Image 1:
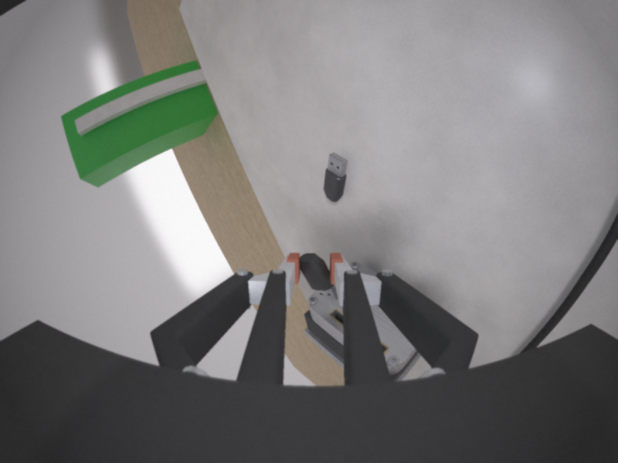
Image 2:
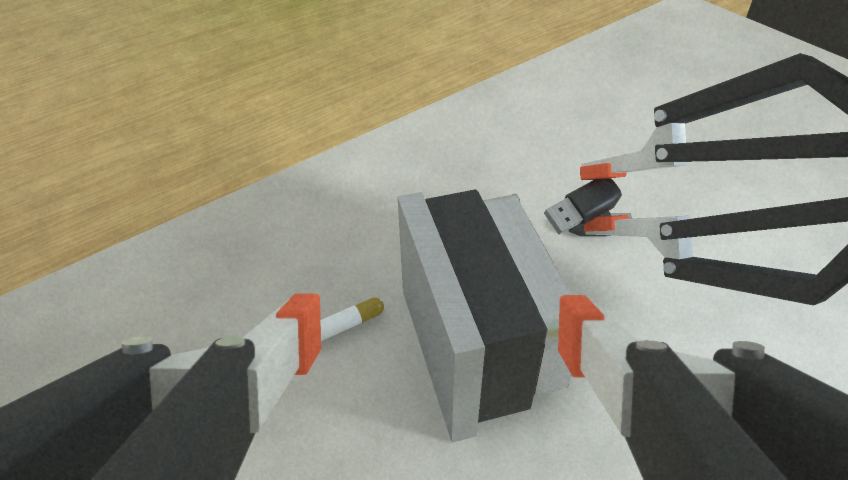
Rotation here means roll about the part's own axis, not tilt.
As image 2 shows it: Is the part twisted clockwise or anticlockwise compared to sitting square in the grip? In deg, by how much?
anticlockwise, 24°
